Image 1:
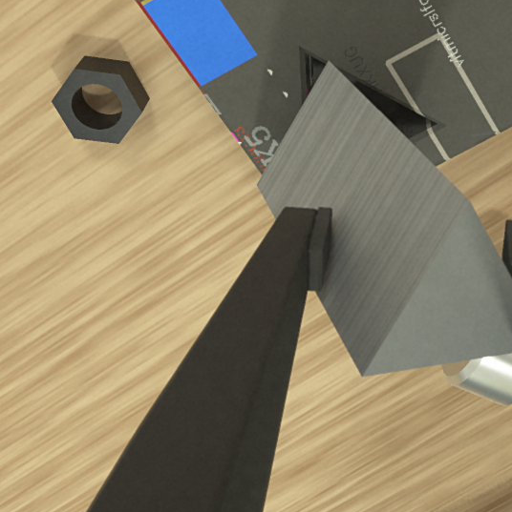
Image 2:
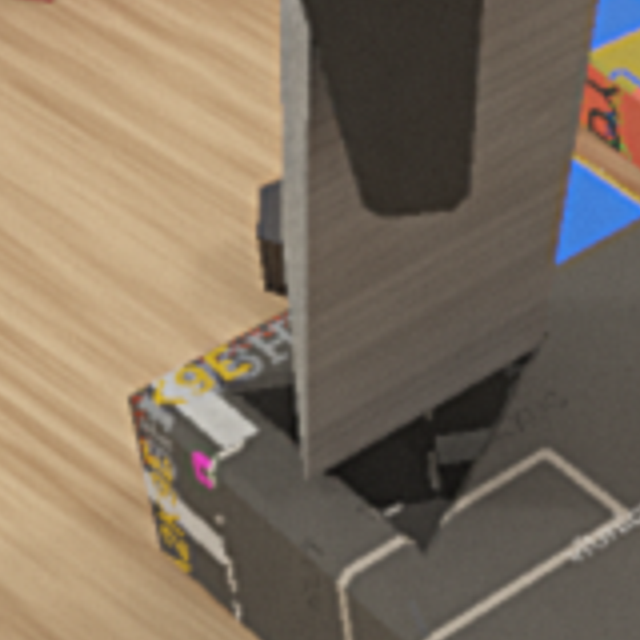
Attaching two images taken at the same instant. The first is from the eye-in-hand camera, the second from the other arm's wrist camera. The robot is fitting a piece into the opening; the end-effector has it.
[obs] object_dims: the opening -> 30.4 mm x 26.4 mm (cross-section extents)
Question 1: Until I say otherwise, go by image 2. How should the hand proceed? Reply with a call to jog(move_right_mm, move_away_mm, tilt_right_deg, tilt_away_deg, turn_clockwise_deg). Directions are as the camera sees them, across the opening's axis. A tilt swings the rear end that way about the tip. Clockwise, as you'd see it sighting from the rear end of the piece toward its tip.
jog(1.2, -4.5, -5, 17, -33)
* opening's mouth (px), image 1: (351, 125)
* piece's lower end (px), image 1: (327, 140)
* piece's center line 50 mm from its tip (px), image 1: (408, 242)
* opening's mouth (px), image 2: (397, 421)
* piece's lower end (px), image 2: (377, 350)
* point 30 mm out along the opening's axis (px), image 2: (370, 173)
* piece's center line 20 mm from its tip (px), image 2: (384, 232)
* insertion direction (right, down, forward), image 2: [-0.01, 0.66, 0.75]
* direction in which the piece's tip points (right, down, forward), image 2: [-0.14, 0.42, 0.90]
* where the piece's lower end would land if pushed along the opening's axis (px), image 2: (382, 392)
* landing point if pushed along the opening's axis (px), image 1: (329, 129)
